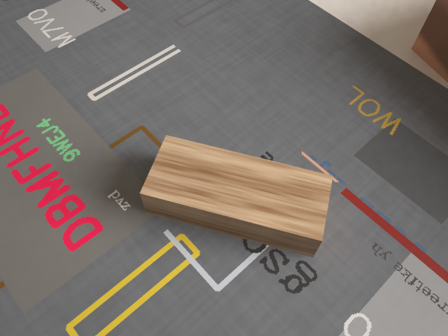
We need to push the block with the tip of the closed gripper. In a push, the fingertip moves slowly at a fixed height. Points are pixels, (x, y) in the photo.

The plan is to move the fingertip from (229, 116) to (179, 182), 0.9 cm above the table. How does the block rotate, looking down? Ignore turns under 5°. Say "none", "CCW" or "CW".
CCW

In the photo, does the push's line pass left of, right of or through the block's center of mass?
Left of it

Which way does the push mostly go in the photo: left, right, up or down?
down
